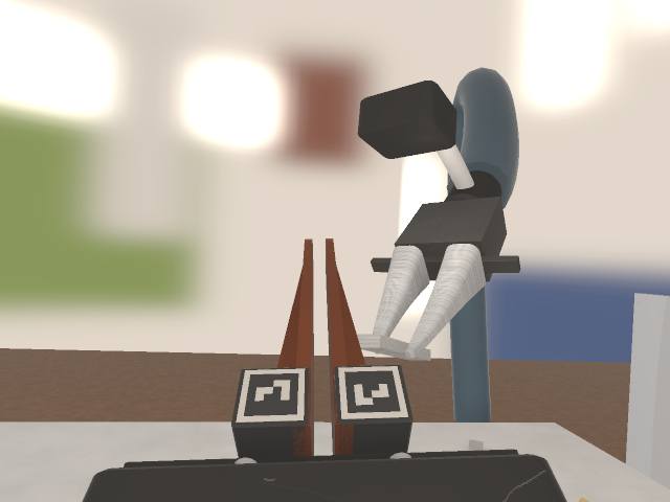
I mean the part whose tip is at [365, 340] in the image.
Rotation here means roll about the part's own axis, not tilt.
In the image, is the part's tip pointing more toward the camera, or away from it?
Toward
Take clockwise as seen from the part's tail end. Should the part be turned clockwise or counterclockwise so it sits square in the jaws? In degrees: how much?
6° counterclockwise
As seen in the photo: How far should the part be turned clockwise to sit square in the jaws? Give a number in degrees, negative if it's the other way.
6
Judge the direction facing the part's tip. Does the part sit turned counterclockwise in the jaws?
Yes
